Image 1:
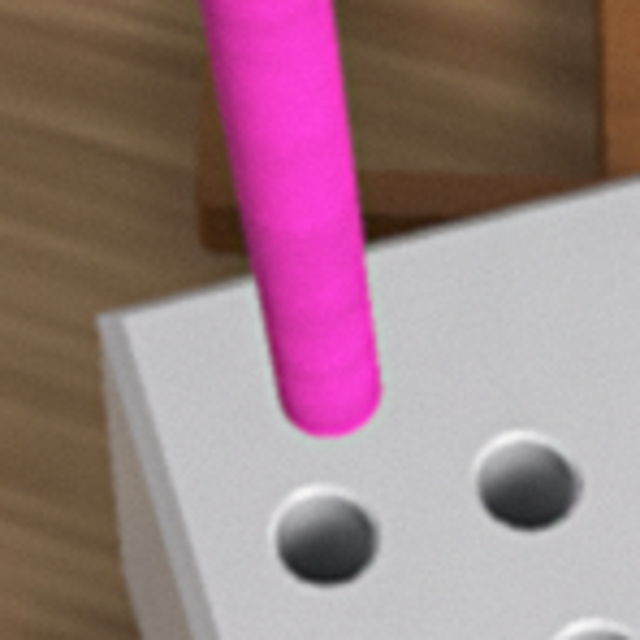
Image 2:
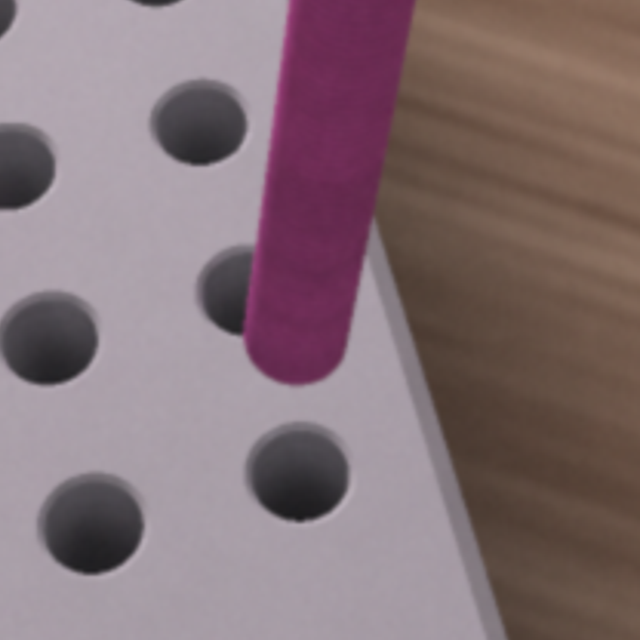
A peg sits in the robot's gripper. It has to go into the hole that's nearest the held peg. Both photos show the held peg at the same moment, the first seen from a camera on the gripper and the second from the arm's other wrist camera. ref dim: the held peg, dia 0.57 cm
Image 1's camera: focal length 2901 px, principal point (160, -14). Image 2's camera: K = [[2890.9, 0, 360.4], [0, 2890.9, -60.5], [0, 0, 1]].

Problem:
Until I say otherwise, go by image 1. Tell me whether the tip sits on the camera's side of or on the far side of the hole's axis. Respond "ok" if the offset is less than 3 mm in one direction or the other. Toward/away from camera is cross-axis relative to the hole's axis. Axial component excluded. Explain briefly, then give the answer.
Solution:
Image 1: tip at (329, 390), hole at (324, 536)
Image 2: tip at (295, 338), hole at (300, 473)
Let g be the gap along the axis, d the offset away from image 1's camera, and s the offset to the right in image 1
s ≈ 0.1 mm
In image 1 it looks 7.8 mm out along the axis: 0.43 g + 0.9 d = 7.8
In image 2 it looks 7.3 mm out along the axis: 0.41 g - 0.91 d + 0.08 s = 7.3
Solving: g = 18.0 mm, d = 0.1 mm
=> ok

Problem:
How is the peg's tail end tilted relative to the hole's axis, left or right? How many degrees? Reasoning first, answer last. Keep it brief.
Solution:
Tip at (329, 390)
30 mm back along its center line: (279, 85)
If it were straight, that would be at (337, 76)
The difference has a component of 57.7 px left
At about 21.64 px/mm, that's 57.7 / 21.64 = 2.7 mm
Its tail end leans asin(2.7 / 30) = 5° that way, so its tip points right
=> left, 5°

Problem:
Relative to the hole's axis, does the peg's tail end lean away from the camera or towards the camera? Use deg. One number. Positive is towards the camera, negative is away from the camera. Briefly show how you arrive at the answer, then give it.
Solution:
Tip at (329, 390)
30 mm back along its center line: (279, 85)
If it were straight, that would be at (337, 76)
The difference has a component of 9.5 px towards the camera
At about 17.93 px/mm, that's 9.5 / 17.93 = 0.5 mm
Its tail end leans asin(0.5 / 30) = 1° that way, so its tip points away from the camera
=> 1
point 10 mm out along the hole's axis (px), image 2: (298, 399)
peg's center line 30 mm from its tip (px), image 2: (346, 37)
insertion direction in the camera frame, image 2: [-0.01, 0.57, 0.82]
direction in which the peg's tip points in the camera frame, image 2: [-0.10, 0.58, 0.81]
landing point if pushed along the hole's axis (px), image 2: (299, 474)
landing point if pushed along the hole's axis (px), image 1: (326, 535)
